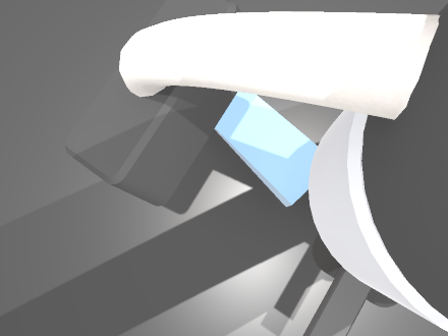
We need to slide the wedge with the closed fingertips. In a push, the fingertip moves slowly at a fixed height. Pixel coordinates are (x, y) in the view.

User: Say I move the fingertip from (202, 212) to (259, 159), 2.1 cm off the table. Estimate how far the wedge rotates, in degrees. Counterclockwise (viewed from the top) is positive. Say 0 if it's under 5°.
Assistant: 0
